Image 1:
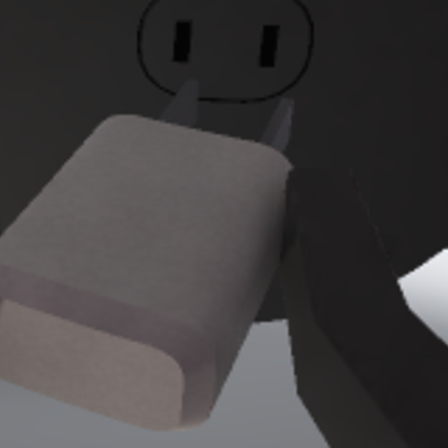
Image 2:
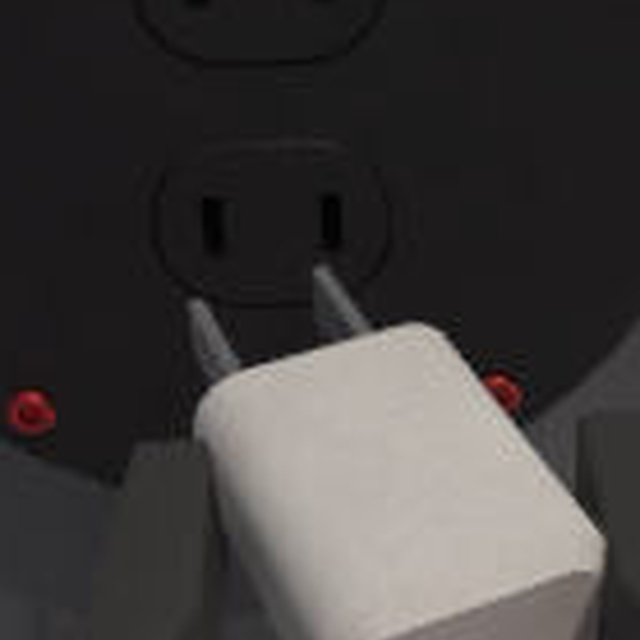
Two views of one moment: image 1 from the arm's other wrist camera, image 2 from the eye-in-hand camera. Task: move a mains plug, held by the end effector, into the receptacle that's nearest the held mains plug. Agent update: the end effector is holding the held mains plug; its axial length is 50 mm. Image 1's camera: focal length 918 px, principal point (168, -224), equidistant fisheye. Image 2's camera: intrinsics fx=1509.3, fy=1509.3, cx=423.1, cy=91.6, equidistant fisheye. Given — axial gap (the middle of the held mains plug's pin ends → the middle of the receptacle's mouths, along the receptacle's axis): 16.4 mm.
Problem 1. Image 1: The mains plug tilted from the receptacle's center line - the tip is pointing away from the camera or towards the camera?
away
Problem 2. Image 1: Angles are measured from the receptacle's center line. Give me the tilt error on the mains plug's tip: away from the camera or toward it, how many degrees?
Away from the camera, 6.6°
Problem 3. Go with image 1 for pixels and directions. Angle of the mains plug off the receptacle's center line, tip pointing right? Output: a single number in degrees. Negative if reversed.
+19.3
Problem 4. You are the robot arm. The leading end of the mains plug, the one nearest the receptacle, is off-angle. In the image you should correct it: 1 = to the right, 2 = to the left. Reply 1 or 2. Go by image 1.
2
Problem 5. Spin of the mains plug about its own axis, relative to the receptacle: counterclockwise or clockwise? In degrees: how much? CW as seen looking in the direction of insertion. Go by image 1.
2.3° counterclockwise
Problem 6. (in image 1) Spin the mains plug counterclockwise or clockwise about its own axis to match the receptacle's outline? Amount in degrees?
2.3° clockwise
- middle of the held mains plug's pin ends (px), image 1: (239, 108)
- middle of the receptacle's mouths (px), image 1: (225, 44)
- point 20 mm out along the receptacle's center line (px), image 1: (232, 124)
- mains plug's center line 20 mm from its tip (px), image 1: (187, 192)
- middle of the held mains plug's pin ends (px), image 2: (258, 307)
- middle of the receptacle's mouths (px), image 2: (272, 225)
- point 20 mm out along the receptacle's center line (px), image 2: (268, 326)
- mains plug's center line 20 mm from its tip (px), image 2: (333, 427)
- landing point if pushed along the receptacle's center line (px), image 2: (262, 226)
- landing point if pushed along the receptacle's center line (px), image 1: (233, 44)
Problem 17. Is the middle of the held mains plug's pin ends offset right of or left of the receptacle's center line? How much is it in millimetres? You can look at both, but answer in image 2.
1 mm left
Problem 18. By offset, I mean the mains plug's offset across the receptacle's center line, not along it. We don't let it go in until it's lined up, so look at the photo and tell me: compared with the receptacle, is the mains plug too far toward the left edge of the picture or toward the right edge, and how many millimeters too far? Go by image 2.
Toward the left edge, 1 mm
